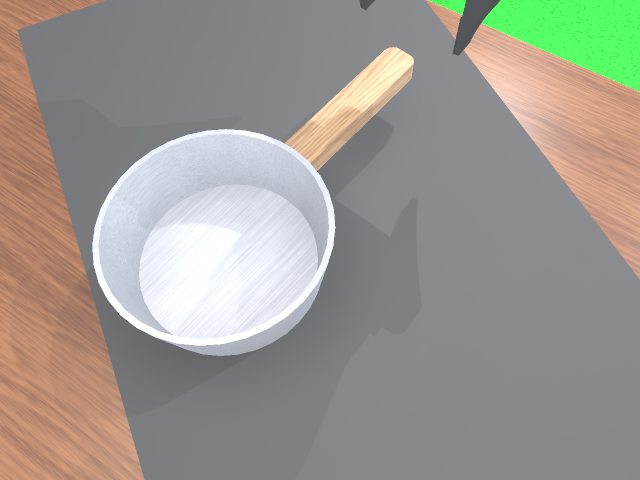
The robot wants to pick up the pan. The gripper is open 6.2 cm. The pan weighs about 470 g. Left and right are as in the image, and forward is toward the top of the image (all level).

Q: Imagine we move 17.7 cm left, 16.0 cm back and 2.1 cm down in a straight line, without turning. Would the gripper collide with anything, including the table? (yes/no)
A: no
